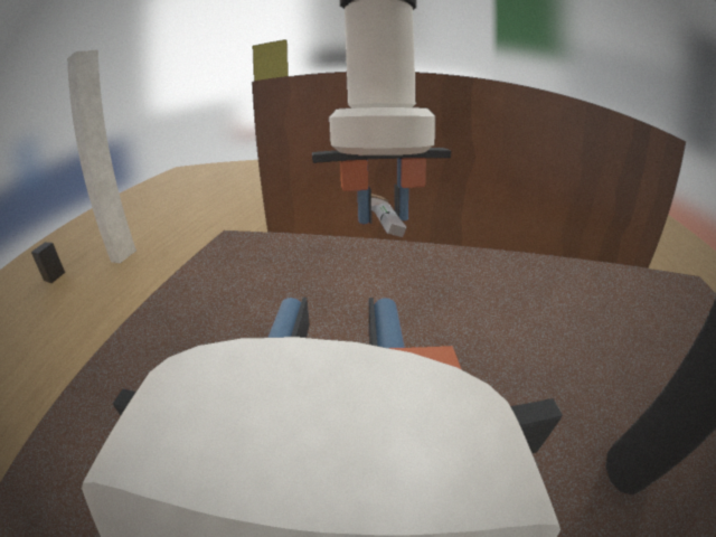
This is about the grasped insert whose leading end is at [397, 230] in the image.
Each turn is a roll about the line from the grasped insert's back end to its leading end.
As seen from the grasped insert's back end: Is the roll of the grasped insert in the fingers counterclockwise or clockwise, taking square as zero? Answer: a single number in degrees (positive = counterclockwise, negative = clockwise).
+20
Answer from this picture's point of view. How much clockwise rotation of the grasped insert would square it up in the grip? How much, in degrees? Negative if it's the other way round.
-20
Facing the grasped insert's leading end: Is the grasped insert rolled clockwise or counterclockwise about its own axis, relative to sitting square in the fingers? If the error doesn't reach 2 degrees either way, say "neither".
clockwise
